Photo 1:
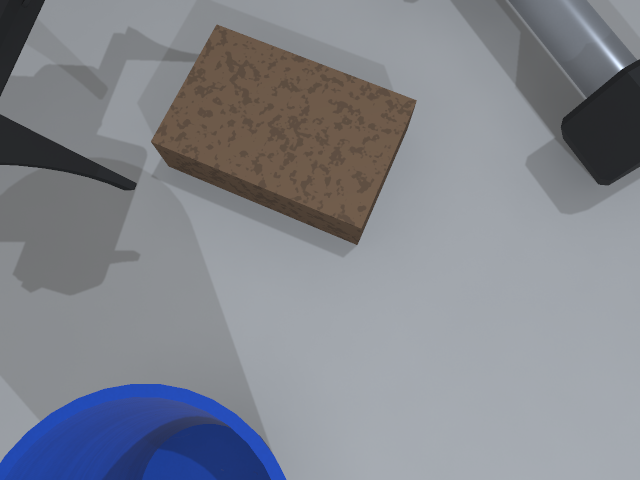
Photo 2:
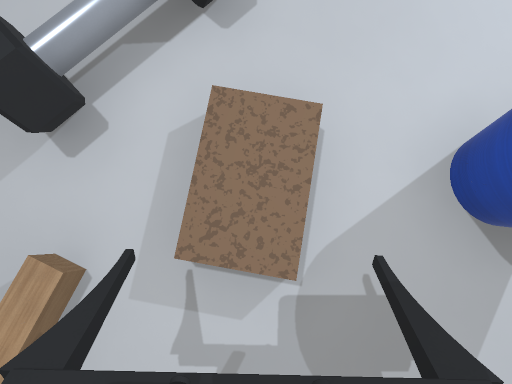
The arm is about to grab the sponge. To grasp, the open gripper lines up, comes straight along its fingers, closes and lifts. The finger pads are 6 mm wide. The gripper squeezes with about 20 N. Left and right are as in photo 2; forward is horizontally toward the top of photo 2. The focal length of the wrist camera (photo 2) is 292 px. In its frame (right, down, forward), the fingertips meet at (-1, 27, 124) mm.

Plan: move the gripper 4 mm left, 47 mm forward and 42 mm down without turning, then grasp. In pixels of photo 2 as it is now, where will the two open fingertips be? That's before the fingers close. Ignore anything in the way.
(162, 169) and (333, 174)

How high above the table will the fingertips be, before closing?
15 mm

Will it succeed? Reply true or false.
true
